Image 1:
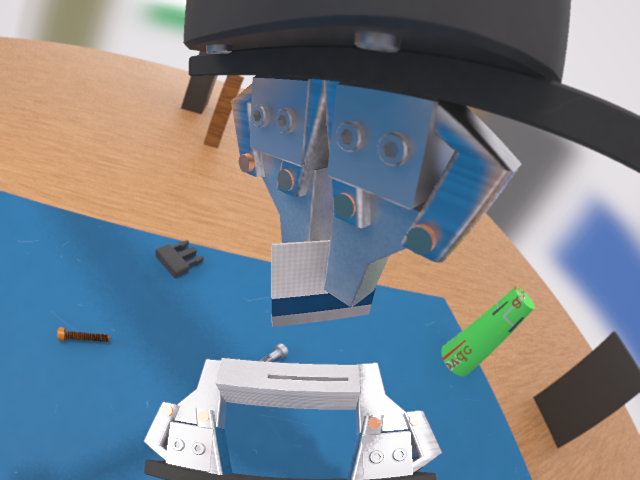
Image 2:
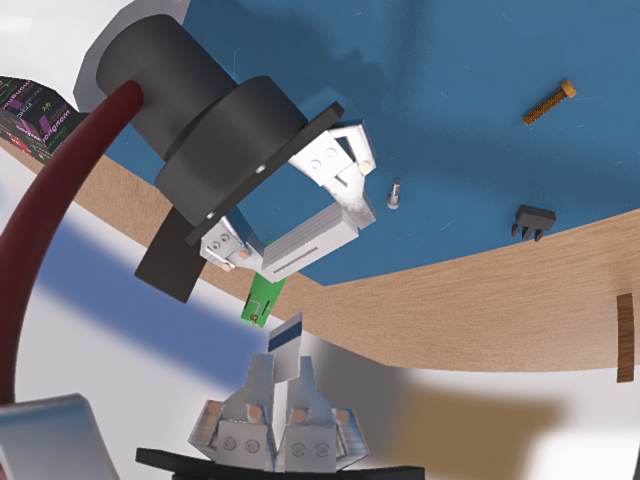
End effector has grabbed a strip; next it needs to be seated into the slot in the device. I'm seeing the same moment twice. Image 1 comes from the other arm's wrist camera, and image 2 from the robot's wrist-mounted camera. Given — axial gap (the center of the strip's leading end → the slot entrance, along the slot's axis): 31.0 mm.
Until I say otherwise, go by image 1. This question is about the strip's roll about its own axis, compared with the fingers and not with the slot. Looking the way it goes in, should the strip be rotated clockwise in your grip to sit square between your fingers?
No
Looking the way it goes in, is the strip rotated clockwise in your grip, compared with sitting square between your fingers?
Yes
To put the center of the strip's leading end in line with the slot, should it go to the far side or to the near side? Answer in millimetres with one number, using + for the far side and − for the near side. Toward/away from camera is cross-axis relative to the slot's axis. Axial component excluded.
-1.4
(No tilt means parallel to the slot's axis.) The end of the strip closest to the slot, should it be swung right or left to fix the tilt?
It should be swung right.
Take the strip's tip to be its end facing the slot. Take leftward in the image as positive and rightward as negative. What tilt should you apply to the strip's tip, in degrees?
-5°
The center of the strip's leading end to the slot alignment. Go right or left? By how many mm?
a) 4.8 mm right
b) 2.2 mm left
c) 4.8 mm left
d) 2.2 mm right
c
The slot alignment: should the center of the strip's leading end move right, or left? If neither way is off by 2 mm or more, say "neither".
Left
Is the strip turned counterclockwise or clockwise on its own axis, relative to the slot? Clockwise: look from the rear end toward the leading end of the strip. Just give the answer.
Counterclockwise
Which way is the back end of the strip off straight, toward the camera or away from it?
Away from the camera, by 5°.
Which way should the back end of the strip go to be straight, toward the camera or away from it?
Toward the camera, by 5°.
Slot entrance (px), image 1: (307, 378)
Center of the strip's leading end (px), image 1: (322, 319)
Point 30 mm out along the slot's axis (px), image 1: (304, 326)
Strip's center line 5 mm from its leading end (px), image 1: (324, 306)
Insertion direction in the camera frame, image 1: [-0.01, 0.82, 0.58]
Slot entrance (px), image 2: (294, 261)
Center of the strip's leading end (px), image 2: (284, 323)
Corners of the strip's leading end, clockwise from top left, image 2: (269, 332), (300, 311), (302, 312), (271, 332)
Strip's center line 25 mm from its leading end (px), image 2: (280, 381)
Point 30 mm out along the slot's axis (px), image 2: (290, 316)
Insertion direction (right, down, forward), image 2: [0.00, -0.70, 0.71]
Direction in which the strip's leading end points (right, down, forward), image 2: [0.01, -0.78, 0.63]
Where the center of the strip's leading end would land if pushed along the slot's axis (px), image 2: (289, 267)
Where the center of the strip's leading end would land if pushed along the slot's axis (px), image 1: (321, 374)
